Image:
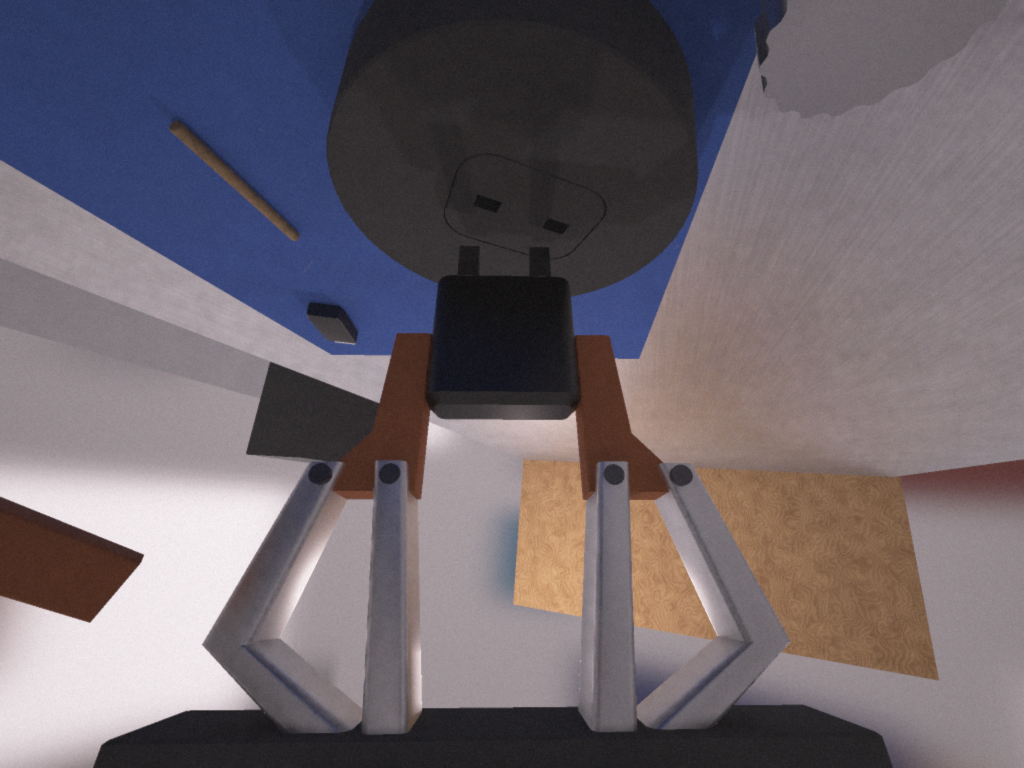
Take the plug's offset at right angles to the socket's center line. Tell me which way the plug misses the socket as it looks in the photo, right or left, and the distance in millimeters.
Left, 4.6 millimeters
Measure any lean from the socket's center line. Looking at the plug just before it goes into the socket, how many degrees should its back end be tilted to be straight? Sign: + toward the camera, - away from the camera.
-12°
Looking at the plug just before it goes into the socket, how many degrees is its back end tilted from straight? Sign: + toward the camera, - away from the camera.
+12°
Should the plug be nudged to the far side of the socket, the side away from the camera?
No
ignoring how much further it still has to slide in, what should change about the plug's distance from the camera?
make it closer
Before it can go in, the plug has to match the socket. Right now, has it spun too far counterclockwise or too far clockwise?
counterclockwise
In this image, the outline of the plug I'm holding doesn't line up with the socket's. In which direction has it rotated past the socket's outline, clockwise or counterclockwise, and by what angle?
Counterclockwise, 20°.
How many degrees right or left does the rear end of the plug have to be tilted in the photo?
4° left.
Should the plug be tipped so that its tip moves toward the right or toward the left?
Its tip should move toward the right.
